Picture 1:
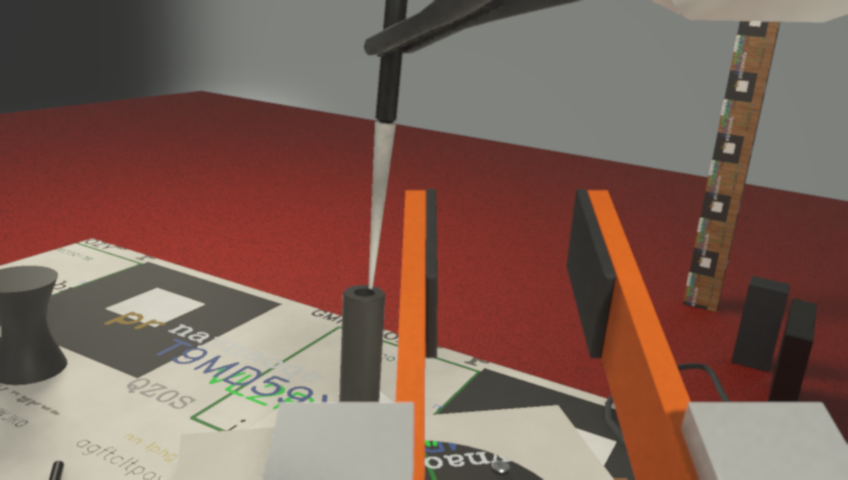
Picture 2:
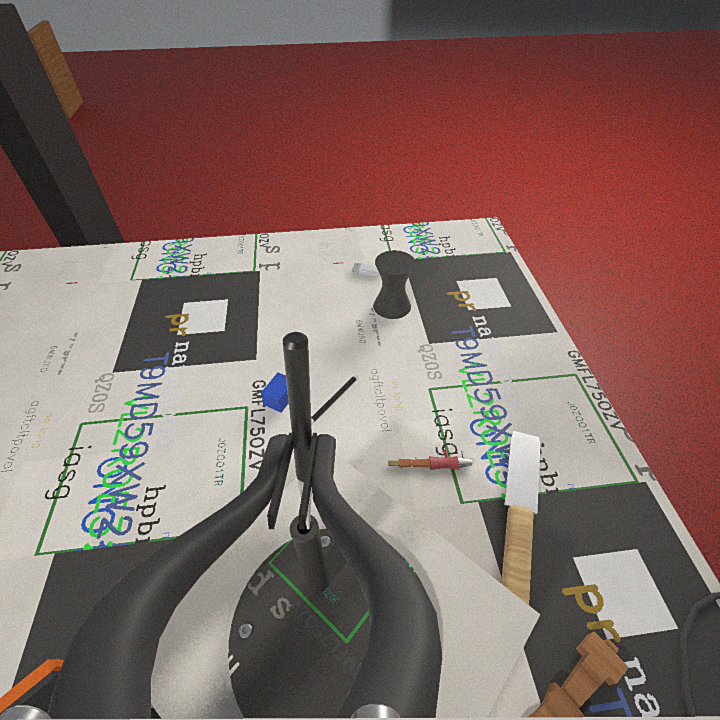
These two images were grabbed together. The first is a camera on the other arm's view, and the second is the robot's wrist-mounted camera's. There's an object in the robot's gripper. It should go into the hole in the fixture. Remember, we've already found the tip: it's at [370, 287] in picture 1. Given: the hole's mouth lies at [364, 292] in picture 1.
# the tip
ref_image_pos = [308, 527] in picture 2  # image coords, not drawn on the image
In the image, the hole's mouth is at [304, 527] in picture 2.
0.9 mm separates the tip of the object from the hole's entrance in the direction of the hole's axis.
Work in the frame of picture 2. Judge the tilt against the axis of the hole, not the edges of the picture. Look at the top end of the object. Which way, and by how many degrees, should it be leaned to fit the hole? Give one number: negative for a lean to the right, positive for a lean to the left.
+3°
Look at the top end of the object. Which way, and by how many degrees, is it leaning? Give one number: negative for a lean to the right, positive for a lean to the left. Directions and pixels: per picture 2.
-3°
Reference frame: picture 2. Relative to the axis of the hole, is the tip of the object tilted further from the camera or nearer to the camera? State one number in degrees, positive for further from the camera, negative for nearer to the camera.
1
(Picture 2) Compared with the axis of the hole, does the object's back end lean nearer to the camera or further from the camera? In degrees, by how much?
Nearer, 1 degree
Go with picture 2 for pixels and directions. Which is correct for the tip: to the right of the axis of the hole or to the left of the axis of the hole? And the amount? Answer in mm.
Right, 1.5 mm
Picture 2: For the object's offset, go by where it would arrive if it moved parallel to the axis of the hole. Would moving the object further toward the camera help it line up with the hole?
No
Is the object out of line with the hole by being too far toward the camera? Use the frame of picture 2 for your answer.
Yes
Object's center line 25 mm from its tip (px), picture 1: [378, 194]
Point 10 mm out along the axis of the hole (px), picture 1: [366, 256]
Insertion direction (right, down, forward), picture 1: [-0.07, 0.94, 0.33]
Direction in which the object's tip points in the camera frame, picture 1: [-0.11, 0.95, 0.28]
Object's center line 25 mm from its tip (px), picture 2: [306, 500]
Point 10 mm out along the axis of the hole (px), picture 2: [301, 517]
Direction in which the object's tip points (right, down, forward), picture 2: [-0.06, 0.66, 0.75]
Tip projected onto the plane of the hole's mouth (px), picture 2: [308, 528]
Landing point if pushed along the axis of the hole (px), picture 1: [370, 291]
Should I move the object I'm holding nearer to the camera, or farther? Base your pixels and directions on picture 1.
I should move it nearer.
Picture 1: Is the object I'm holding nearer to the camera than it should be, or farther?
It's farther than it should be.
